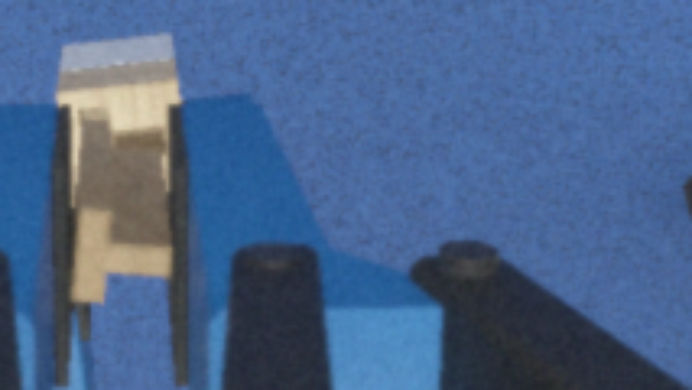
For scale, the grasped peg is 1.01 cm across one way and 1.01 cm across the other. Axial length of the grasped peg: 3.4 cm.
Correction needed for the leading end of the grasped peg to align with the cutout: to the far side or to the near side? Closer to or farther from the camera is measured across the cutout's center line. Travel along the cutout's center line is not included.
Far side
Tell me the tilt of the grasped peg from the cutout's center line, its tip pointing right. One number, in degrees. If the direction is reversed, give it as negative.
-1
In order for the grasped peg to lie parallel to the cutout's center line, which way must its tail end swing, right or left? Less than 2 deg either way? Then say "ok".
ok
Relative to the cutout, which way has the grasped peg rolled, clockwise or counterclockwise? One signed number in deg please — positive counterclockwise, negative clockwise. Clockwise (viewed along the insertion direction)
-12
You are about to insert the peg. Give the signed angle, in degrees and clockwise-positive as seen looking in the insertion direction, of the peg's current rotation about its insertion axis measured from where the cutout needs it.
+12°
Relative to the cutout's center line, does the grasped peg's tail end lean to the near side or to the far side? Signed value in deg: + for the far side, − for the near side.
1
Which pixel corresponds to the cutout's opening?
(123, 145)
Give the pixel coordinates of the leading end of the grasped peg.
(118, 160)
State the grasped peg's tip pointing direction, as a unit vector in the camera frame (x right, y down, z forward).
[-0.03, -0.25, 0.97]
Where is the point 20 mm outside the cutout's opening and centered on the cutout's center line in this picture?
(124, 192)
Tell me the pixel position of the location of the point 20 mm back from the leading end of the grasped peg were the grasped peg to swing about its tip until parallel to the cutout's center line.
(119, 212)
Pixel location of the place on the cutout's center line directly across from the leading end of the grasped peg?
(124, 172)
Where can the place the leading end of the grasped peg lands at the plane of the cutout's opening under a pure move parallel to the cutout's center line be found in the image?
(118, 133)
